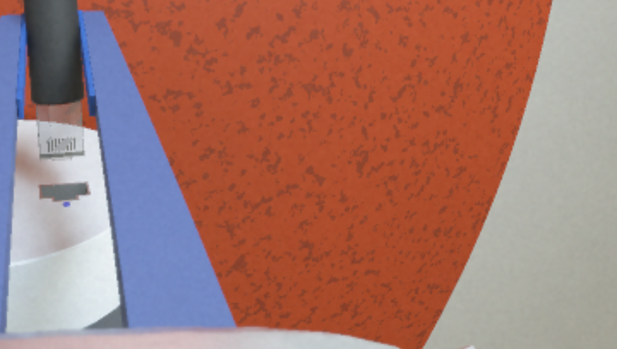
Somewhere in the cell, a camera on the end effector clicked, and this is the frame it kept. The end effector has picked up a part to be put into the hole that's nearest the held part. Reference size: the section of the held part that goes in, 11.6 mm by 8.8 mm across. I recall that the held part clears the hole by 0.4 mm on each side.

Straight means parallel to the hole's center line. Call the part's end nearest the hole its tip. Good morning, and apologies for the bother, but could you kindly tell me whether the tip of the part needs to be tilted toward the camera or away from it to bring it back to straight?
Away

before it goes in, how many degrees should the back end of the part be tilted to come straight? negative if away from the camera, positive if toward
+8.9°

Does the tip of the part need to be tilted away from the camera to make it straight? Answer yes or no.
yes
